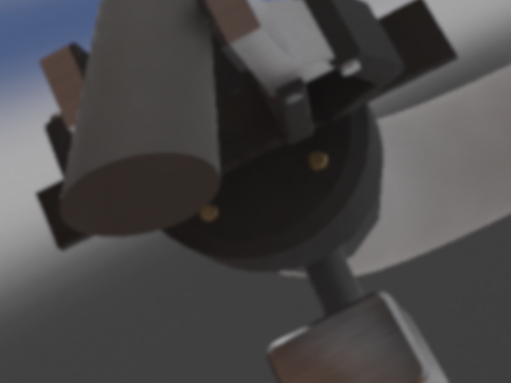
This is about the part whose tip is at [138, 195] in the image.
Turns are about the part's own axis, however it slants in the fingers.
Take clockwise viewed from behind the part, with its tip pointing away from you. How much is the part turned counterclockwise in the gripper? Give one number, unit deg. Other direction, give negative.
11

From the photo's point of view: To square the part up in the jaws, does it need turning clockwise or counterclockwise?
counterclockwise

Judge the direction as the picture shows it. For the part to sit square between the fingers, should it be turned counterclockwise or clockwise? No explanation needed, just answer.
counterclockwise
